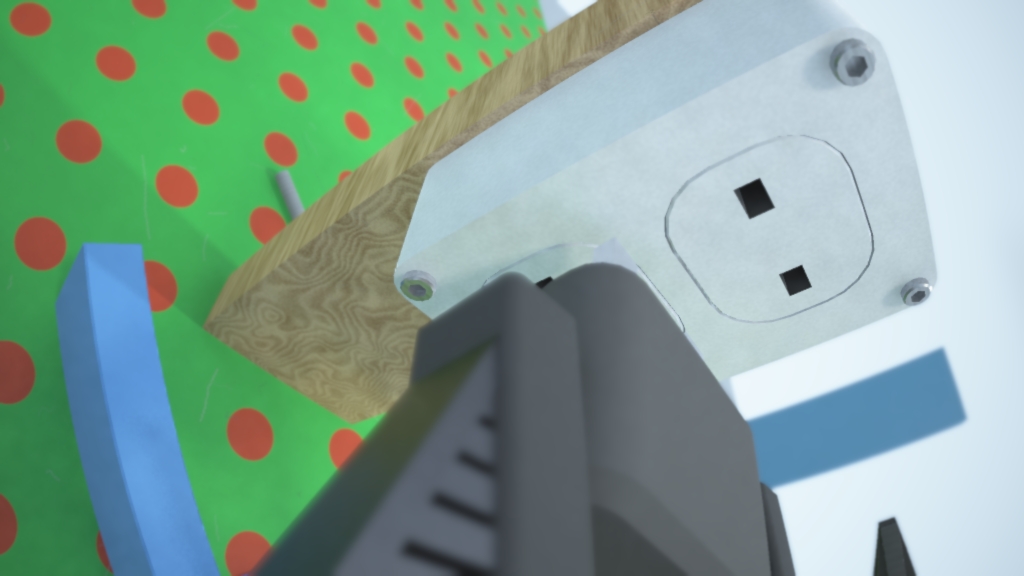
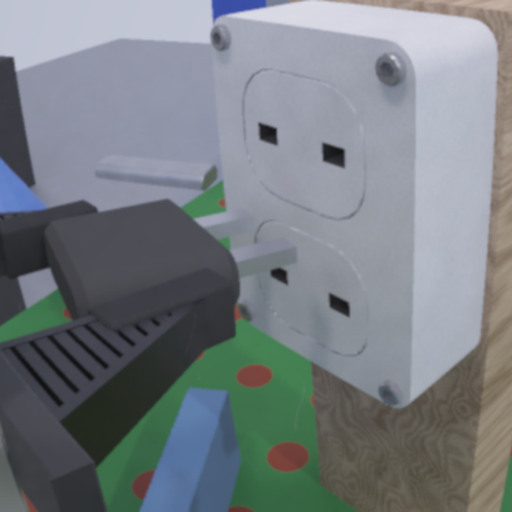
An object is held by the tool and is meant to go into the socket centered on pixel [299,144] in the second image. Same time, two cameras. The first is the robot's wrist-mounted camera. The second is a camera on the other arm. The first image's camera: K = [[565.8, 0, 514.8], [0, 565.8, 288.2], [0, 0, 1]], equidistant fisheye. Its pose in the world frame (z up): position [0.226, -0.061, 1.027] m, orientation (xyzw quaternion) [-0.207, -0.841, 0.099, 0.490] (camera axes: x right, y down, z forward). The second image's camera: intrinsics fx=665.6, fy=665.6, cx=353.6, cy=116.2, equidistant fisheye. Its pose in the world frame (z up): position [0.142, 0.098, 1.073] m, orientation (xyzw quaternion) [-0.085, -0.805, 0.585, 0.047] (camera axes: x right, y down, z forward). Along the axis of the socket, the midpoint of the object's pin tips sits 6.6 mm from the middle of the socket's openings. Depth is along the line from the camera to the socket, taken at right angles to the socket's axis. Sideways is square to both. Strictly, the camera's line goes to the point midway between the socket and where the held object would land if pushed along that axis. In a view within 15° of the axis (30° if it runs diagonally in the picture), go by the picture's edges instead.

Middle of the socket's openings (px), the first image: (777, 243)
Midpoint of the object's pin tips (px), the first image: (652, 303)
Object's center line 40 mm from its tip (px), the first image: (654, 509)
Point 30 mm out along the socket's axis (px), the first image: (823, 395)
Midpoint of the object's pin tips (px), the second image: (269, 233)
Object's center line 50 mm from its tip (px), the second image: (66, 280)
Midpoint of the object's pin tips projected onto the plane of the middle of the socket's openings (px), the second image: (289, 223)
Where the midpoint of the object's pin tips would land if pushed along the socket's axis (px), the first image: (649, 275)
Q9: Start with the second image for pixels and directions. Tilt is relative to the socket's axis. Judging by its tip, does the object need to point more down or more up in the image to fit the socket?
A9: up
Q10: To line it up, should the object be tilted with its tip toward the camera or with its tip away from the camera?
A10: Tilt it 10° with its tip away from the camera.
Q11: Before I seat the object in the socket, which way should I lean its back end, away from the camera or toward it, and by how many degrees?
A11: Toward the camera, by 10 degrees.
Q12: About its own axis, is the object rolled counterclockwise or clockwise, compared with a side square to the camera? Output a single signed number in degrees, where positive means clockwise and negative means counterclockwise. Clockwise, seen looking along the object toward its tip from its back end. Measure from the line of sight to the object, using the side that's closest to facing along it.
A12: 26
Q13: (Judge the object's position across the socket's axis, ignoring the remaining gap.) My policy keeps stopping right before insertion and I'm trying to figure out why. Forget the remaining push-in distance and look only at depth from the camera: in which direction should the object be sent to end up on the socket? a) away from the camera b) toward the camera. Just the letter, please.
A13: b
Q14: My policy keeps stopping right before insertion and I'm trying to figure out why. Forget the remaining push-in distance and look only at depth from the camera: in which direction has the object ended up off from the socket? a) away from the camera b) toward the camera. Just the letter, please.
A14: a
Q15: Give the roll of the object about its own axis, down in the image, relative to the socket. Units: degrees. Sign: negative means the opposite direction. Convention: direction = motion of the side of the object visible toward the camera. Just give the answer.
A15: -3
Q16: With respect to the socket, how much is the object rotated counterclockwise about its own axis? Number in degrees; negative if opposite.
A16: 3
